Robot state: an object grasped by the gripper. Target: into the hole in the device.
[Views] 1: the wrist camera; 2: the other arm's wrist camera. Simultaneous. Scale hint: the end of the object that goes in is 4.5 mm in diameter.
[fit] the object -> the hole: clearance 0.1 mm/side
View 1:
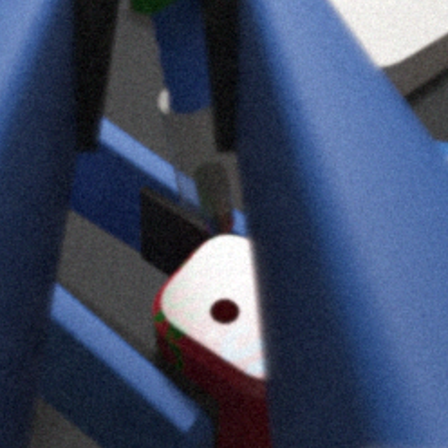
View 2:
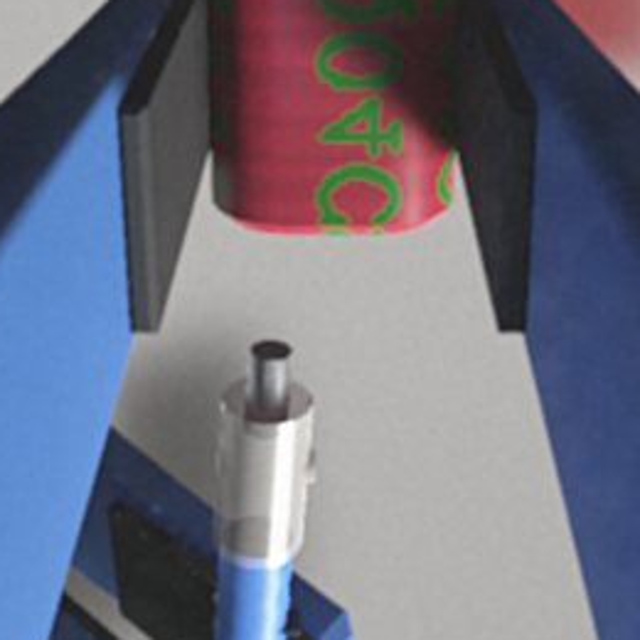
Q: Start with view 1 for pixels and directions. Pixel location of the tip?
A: x=219, y=223
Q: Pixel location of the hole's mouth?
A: x=224, y=311
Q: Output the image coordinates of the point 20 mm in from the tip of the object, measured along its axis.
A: x=193, y=97
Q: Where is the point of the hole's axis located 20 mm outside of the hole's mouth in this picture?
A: x=217, y=196
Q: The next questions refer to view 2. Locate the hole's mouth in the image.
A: x=297, y=186
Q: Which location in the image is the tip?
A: x=271, y=349
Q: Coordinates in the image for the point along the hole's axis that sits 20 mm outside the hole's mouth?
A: x=299, y=374
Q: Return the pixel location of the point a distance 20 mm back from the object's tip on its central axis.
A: x=257, y=534
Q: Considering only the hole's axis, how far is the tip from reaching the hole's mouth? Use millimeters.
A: 18.9 mm
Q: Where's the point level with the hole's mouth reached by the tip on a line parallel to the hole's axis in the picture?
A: x=269, y=175
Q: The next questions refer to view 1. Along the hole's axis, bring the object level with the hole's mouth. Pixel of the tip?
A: x=227, y=333
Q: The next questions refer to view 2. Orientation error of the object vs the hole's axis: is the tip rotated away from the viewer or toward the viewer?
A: Away
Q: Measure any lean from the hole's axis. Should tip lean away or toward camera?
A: toward
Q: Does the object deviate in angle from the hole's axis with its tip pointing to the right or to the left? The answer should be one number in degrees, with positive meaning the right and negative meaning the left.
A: 5
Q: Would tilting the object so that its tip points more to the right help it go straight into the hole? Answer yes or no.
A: no
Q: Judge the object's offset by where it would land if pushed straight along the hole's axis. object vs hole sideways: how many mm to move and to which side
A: 2.8 mm, right
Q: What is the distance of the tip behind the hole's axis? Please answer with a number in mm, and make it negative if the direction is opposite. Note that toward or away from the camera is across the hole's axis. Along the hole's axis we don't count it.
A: 2.6
